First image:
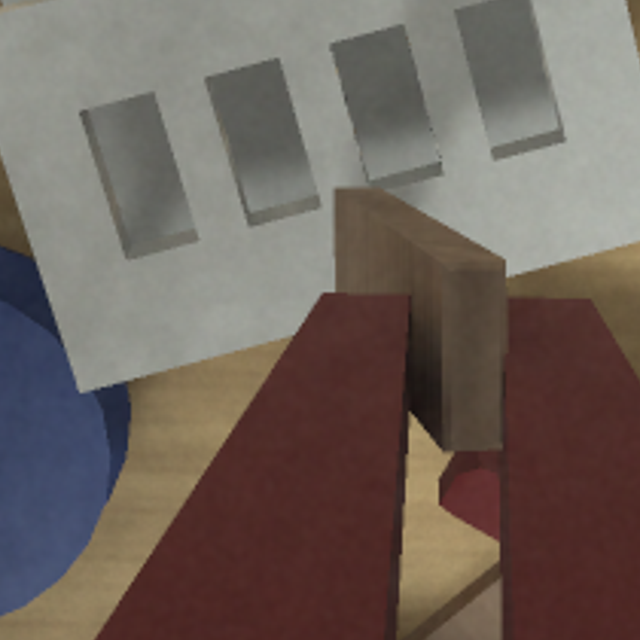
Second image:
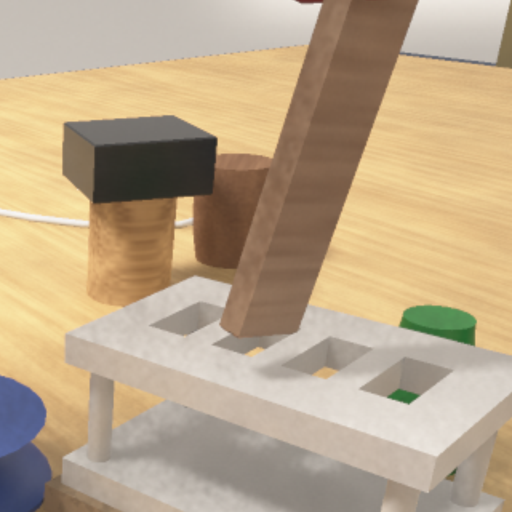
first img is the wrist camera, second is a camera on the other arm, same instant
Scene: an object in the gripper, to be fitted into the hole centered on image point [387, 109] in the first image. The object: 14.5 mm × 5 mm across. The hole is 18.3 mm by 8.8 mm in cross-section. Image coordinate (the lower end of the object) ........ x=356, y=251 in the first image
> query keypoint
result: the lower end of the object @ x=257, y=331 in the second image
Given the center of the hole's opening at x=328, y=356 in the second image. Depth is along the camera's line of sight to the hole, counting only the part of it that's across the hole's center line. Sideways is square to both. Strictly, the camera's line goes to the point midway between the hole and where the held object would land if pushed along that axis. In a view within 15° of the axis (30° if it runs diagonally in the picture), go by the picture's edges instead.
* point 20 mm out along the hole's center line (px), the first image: x=397, y=150
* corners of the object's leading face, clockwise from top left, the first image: x=338, y=192, x=372, y=191, x=373, y=309, x=339, y=311
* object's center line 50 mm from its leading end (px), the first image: x=431, y=318
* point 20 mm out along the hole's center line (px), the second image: x=345, y=251
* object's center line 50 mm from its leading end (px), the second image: x=361, y=29
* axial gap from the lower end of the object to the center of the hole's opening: 7.0 mm
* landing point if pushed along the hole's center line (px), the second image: x=253, y=367
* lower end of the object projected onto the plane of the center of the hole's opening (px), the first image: x=354, y=234
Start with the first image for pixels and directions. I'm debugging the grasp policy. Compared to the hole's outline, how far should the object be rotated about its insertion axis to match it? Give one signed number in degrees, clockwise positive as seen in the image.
-15°
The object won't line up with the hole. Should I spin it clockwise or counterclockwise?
Spin it 15° counterclockwise.
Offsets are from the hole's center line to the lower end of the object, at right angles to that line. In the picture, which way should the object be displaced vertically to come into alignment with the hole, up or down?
Up
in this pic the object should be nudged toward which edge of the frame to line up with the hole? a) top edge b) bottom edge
a
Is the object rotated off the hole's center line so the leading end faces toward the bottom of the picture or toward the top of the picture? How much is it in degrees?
down, 10 degrees
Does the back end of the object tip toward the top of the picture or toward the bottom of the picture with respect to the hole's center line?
up
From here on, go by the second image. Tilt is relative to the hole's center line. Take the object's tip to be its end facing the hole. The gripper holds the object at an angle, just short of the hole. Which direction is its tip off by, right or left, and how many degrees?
Left, 11 degrees
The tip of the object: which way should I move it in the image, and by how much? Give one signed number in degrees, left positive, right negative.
-11°
